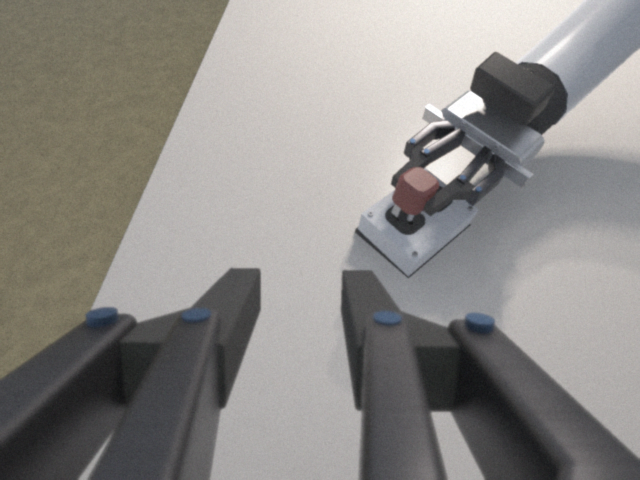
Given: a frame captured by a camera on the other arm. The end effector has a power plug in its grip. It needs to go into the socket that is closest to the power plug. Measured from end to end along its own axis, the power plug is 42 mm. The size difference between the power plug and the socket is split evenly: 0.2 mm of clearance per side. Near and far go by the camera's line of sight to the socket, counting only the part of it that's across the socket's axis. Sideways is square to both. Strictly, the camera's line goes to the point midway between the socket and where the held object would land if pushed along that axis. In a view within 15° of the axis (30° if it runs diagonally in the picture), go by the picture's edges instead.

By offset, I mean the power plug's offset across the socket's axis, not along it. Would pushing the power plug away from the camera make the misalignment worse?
No
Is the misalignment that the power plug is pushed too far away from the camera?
No
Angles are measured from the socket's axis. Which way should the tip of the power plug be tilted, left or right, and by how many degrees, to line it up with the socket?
Right, 2.3 degrees
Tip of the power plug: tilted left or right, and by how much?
Left by 2.3°
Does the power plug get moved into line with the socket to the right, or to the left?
right
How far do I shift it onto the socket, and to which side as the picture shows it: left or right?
1.8 mm to the right
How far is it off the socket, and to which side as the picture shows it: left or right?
1.8 mm to the left
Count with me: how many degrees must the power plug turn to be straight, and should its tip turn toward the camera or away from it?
5.7 degrees, away from the camera.
